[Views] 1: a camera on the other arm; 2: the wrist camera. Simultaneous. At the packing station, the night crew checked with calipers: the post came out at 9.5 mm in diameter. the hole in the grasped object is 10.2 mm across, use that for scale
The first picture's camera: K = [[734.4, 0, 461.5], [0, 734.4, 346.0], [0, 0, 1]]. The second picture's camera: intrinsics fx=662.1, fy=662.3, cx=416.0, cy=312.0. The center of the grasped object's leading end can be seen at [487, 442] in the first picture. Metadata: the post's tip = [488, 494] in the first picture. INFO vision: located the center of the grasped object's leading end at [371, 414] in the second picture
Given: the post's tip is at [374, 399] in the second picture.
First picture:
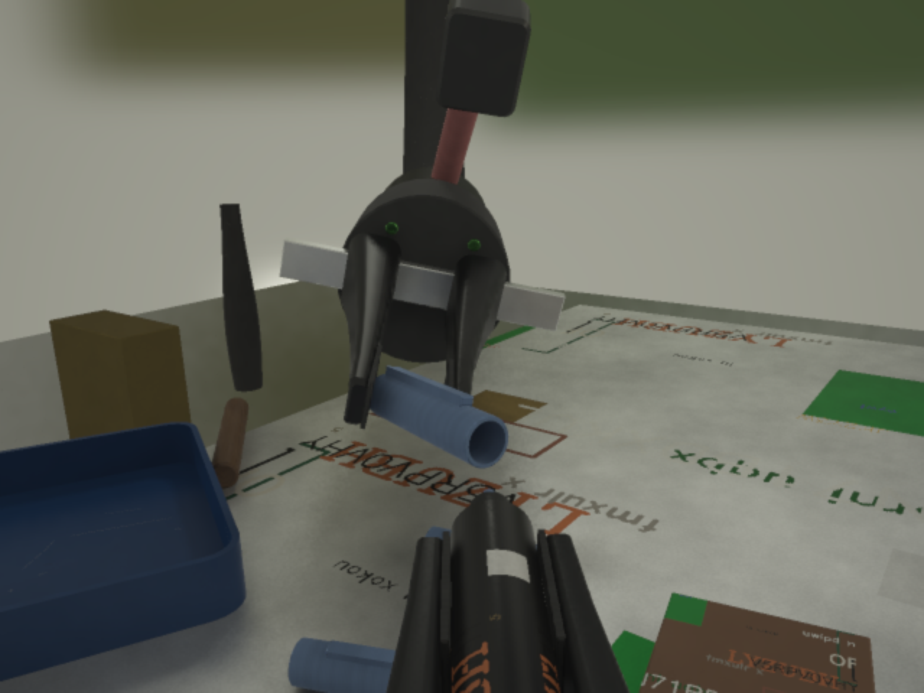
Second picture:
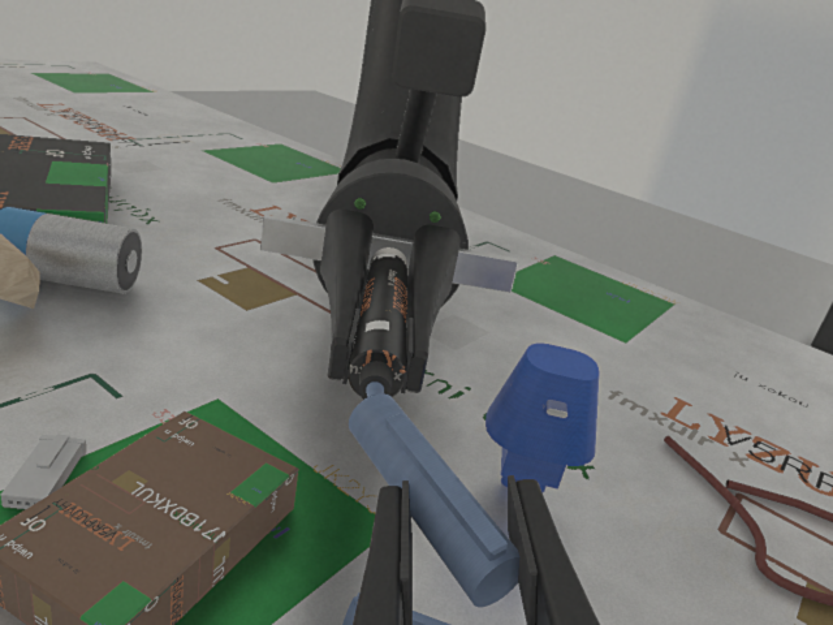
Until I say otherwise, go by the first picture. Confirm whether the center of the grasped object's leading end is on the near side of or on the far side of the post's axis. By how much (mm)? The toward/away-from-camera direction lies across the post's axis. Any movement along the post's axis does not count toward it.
4.0 mm to the near side
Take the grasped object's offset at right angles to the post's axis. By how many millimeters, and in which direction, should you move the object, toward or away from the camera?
4.0 mm away from the camera
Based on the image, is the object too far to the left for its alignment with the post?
No
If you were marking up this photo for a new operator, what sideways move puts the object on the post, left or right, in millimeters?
Left, 0.6 mm
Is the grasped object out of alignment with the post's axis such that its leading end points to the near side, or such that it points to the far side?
Near side
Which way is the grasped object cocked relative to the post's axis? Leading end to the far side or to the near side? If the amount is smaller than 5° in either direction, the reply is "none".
Near side
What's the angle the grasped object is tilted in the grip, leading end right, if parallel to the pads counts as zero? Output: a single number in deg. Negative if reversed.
30
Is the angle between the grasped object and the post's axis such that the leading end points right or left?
Right
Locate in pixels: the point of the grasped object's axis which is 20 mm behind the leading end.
[441, 420]
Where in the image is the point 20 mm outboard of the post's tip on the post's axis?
[485, 447]
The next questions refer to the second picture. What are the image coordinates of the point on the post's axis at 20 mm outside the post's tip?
[369, 441]
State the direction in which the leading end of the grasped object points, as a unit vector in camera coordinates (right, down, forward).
[-0.52, -0.51, 0.69]
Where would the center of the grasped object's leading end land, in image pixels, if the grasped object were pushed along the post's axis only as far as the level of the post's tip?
[375, 385]
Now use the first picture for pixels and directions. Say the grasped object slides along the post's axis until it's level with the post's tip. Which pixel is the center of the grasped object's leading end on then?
[490, 477]
